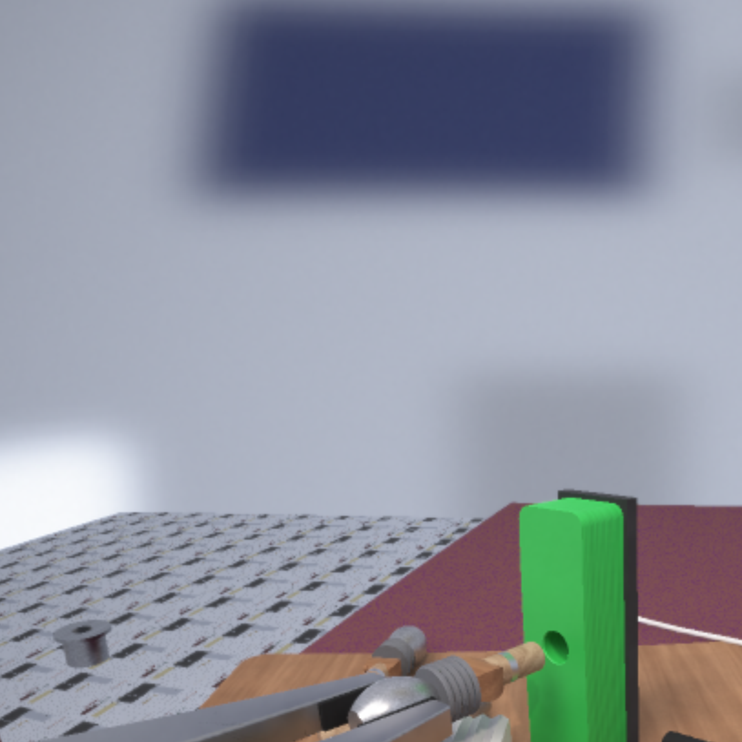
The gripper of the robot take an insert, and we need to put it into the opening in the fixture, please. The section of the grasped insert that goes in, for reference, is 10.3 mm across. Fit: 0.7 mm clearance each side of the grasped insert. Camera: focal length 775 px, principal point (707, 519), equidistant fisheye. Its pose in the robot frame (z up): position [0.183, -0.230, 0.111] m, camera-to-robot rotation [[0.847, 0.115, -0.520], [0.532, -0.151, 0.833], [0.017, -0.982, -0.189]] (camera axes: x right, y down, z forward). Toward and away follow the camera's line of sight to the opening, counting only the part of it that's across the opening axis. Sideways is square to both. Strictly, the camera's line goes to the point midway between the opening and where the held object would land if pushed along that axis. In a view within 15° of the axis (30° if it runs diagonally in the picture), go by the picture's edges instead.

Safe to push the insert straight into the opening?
Yes. It's lined up and straight, so slide it straight in.

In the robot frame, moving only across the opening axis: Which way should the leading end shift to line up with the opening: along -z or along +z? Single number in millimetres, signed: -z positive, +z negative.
0.0

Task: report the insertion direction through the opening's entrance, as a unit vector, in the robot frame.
[0.00, 1.00, 0.00]

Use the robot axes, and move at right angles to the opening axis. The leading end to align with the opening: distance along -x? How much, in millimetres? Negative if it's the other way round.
0.0

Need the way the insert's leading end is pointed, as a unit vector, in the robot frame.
[0.00, 1.00, 0.00]

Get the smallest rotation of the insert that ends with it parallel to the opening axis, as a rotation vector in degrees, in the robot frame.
[0, 0, 0]

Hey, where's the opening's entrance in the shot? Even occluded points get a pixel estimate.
(555, 647)

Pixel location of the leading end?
(534, 655)

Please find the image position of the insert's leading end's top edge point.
(529, 642)

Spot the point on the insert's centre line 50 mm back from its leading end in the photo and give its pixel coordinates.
(419, 701)

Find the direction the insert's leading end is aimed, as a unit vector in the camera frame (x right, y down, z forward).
[0.53, -0.15, 0.83]

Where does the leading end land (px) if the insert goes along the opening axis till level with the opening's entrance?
(555, 647)

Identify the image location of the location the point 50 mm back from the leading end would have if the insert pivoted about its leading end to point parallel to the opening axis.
(419, 701)
